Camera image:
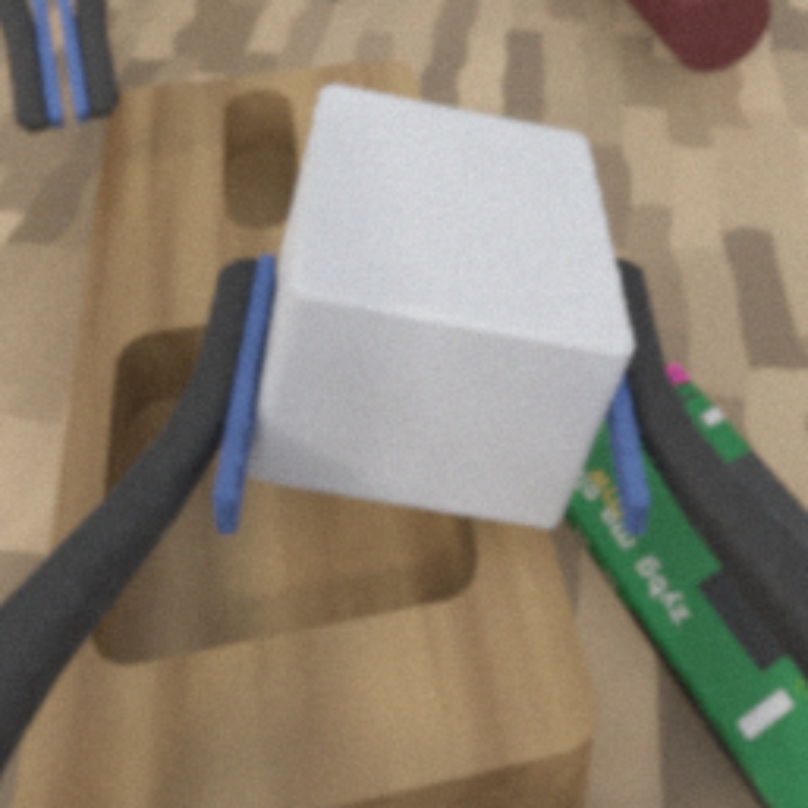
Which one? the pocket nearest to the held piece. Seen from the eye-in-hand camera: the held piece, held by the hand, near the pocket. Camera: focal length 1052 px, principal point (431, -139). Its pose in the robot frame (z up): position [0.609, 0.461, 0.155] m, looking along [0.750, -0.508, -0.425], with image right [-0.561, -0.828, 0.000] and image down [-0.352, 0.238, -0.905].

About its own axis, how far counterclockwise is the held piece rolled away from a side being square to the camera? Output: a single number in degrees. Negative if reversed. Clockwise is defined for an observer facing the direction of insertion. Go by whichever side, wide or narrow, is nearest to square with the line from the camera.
+13.7
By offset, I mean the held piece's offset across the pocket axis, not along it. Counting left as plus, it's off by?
-17.7 mm
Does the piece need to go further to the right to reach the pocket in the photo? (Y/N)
N
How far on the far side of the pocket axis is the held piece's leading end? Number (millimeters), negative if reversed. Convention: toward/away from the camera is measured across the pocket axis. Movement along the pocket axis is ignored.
+5.6
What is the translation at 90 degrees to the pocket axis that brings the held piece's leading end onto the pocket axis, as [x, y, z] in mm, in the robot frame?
[3.1, 18.3, 0.0]
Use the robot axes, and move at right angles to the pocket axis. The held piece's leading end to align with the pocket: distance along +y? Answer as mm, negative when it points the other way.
+18.3
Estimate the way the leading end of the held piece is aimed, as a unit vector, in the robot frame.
[0.10, 0.22, -0.97]
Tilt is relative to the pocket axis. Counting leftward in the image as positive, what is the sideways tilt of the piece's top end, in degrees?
-14.0°
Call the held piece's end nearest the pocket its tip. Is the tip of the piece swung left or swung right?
It's swung left.
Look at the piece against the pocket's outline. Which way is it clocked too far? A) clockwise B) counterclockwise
A
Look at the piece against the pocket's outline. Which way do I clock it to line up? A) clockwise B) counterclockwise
B
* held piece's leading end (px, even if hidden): (406, 372)
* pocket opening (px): (280, 450)
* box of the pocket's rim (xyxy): [86, 291, 487, 674]
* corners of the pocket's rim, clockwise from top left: (117, 337), (418, 291), (487, 592), (86, 674)
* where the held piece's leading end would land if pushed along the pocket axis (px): (406, 399)
